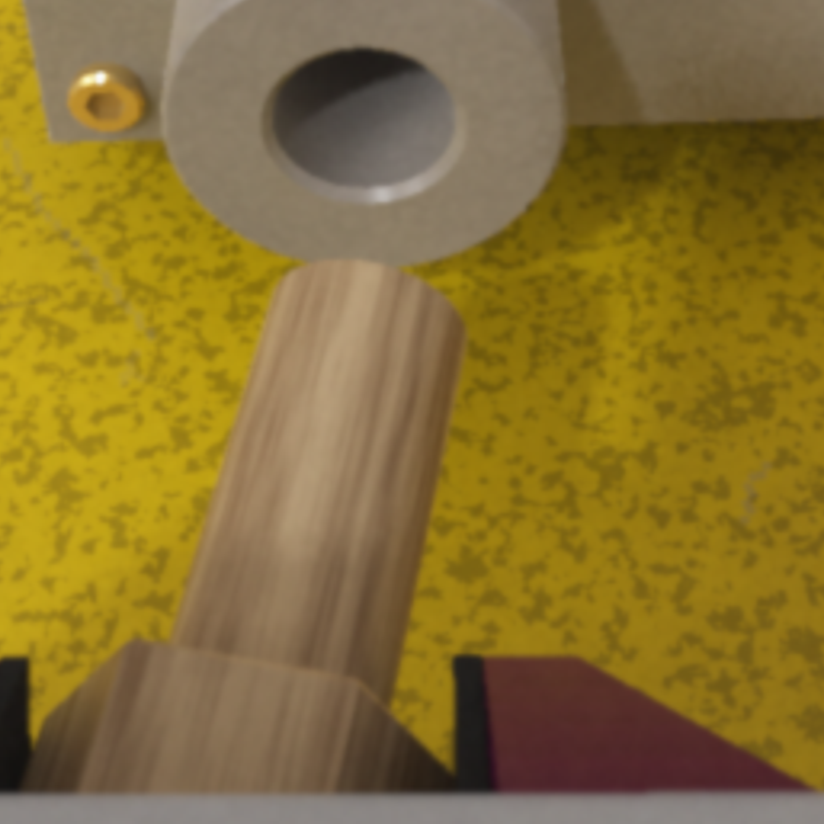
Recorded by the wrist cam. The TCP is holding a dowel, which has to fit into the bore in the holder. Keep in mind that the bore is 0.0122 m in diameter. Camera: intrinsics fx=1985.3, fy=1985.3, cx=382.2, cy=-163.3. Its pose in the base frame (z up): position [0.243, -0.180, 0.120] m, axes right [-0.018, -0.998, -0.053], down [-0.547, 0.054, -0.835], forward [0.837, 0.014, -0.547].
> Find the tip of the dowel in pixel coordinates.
[368, 323]

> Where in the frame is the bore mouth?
[363, 127]

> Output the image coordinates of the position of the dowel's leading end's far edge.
[369, 381]

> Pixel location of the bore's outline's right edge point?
[456, 129]

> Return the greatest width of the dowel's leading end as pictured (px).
200

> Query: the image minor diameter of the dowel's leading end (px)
116

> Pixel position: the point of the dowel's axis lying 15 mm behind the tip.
[309, 555]

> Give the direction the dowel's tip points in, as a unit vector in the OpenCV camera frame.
[0.20, -0.64, 0.74]

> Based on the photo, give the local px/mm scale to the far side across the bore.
11.5

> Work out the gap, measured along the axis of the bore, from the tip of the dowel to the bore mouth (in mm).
16.5

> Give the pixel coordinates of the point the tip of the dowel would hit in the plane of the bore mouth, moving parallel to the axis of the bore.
[372, 134]

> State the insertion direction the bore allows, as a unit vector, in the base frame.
[1.00, -0.03, 0.00]

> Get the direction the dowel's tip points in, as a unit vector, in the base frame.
[0.97, -0.23, 0.12]

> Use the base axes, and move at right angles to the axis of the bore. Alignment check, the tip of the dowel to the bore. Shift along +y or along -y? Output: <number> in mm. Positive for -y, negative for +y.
-0.5

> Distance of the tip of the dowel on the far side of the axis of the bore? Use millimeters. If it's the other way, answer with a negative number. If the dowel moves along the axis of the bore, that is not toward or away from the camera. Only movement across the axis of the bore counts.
0.6

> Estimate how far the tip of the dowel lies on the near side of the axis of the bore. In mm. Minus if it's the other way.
-0.6

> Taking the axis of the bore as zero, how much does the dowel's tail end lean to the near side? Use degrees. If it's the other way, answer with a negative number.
-8

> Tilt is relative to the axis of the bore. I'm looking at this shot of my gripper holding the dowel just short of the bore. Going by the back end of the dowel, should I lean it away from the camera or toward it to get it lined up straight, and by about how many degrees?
Toward the camera, 8°

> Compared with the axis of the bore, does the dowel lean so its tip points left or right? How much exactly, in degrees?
11 degrees right
